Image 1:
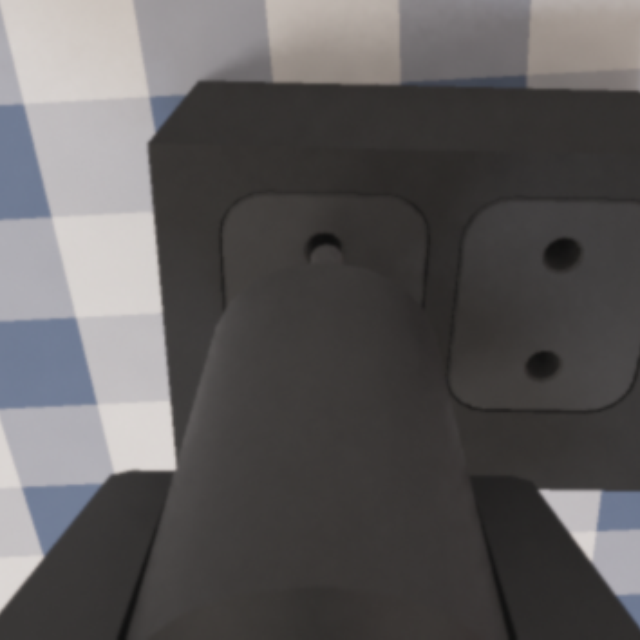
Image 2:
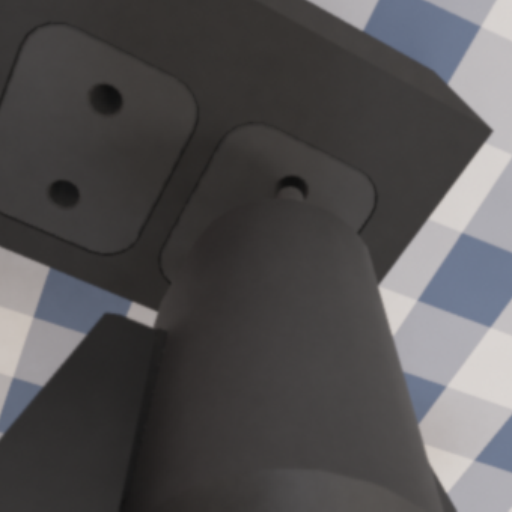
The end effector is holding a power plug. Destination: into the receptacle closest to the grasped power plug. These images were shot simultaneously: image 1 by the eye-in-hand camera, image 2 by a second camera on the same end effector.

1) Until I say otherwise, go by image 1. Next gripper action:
It's lined up and straight, so guide it straight in.
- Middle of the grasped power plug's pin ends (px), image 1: (325, 316)
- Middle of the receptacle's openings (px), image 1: (323, 308)
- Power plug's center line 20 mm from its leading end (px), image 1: (323, 410)
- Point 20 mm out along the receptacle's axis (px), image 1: (321, 398)
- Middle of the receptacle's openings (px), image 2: (265, 232)
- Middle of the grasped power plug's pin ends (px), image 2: (262, 240)
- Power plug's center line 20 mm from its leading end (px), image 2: (261, 318)
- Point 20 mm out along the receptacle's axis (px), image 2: (264, 307)
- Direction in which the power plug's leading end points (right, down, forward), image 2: [0.00, -0.40, 0.92]
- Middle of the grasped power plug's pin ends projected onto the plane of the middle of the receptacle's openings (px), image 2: (262, 232)
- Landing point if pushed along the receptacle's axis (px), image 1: (325, 307)
